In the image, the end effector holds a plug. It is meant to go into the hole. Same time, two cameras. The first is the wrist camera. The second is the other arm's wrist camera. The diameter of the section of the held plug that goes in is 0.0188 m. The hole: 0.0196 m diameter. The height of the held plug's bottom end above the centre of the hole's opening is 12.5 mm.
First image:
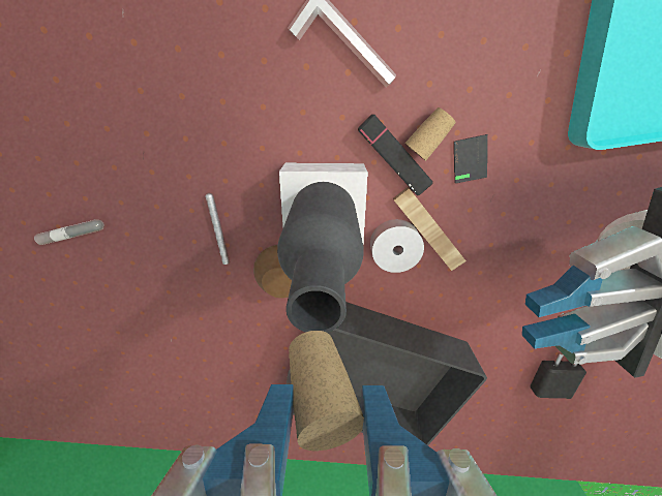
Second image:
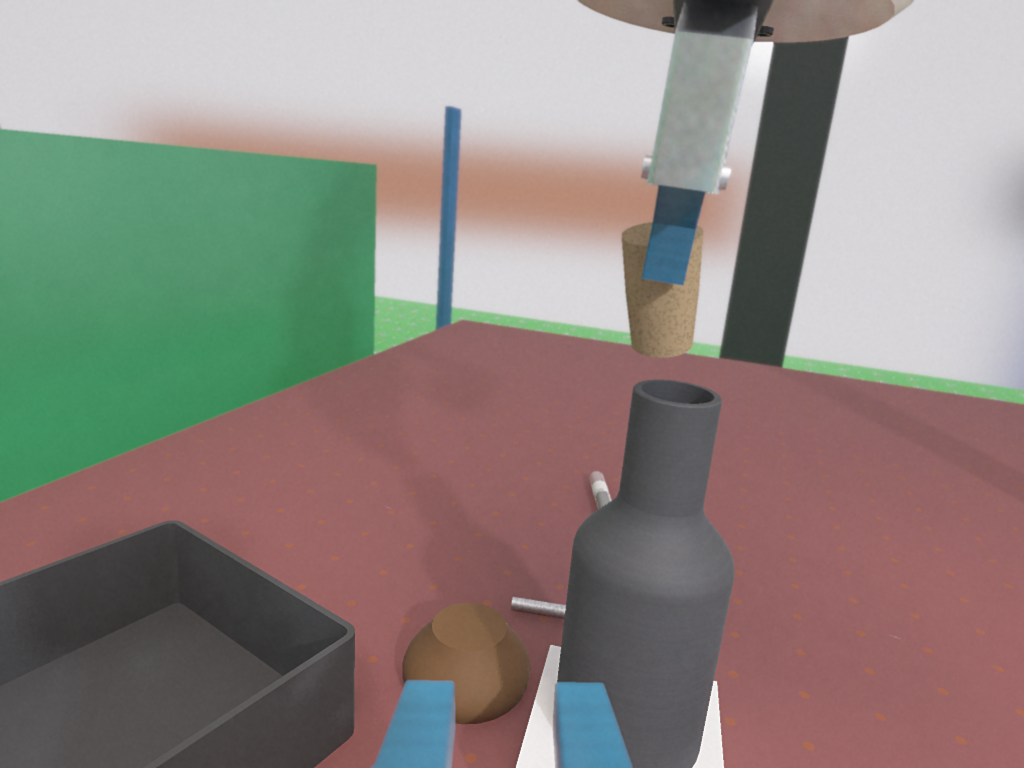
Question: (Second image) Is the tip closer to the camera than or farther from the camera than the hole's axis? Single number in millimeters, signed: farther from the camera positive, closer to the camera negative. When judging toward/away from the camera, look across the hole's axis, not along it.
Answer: 1

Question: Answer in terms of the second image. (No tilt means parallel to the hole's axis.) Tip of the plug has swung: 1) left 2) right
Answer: 2

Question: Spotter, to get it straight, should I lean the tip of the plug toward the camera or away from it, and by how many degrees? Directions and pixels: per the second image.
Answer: Toward the camera, 15.0°

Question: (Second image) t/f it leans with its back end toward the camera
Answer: true
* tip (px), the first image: (311, 346)
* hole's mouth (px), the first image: (316, 311)
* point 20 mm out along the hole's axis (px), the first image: (313, 349)
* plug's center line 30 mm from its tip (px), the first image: (331, 430)
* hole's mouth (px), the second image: (677, 392)
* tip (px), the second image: (661, 343)
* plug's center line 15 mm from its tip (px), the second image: (661, 291)
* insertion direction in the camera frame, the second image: [-0.08, 0.95, 0.29]
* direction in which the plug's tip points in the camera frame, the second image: [0.11, 0.86, 0.49]
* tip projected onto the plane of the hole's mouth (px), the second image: (655, 387)
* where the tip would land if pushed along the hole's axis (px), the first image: (313, 323)
